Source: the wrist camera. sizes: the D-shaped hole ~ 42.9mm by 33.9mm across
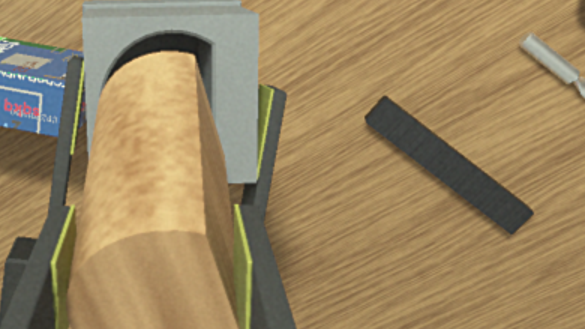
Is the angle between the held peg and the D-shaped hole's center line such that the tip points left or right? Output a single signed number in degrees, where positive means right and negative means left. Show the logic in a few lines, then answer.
Tip at [170, 117]
50 mm back along its center line: [170, 229]
If it were straight, that would be at [186, 165]
The difference has a component of 15.5 px left
At about 4.41 px/mm, that's 15.5 / 4.41 = 3.5 mm
Its back end leans asin(3.5 / 50) = 4° that way, so its tip points right
Final answer: 4
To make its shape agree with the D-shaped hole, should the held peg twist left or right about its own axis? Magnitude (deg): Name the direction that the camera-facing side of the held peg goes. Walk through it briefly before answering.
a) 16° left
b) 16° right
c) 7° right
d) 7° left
Across its tip, its midline runs from [115, 131] to [225, 103]
Matched to the D-shaped hole, that would run from [112, 118] to [227, 117]
So it's rolled about 16° left
Final answer: b
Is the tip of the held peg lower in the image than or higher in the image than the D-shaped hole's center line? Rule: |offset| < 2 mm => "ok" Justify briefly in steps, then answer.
Tip at [170, 117], D-shaped hole at [172, 103]
Gap along the axis ≈ 15.7 mm
Pushed straight in, it lands at [166, 107]
Its miss has a component of 3.7 px down in the image
Scale that way ≈ 3.19 px/mm
Offset = 3.7 / 3.19 = 1.2 mm
Final answer: ok
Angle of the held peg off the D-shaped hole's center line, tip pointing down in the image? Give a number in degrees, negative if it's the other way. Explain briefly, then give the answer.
Tip at [170, 117]
50 mm back along its center line: [170, 229]
If it were straight, that would be at [186, 165]
The difference has a component of 67.6 px down in the image
At about 4.21 px/mm, that's 67.6 / 4.21 = 16.1 mm
Its back end leans asin(16.1 / 50) = 19° that way, so its tip points up in the image
Final answer: -19
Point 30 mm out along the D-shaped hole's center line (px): [181, 124]
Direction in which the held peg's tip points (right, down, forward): [0.00, -0.54, 0.84]
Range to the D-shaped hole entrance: 22.7 cm
